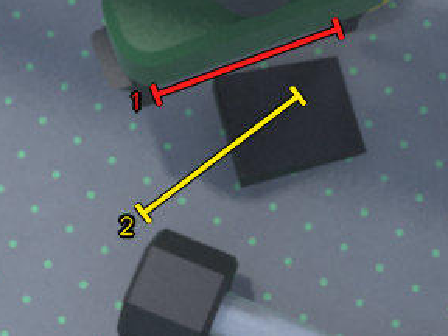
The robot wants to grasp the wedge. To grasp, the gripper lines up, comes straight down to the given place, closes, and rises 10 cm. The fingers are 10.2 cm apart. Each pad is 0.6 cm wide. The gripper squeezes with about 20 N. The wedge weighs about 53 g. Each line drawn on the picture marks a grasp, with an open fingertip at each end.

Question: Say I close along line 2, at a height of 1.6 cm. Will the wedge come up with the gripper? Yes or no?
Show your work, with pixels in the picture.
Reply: Open fingertips: [143, 213] and [298, 95]
Way in: clear.
The fingers overlap it by 1.1 cm from their tips.
They meet a corner or a slope.
That's too steep for friction to hold.
Answer: No
